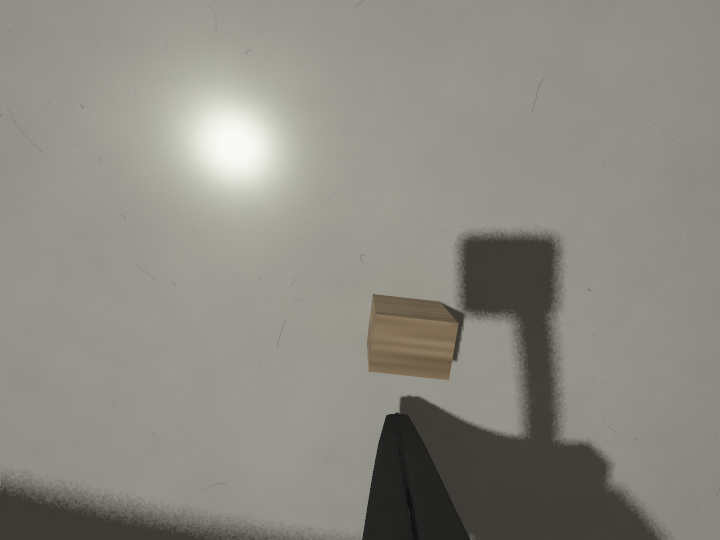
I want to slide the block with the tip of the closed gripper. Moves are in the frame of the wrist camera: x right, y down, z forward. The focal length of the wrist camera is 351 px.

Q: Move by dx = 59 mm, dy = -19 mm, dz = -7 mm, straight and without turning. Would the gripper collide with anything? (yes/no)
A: no

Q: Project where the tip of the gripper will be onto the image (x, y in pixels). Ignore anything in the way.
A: [559, 377]

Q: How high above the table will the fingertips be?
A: 23 mm
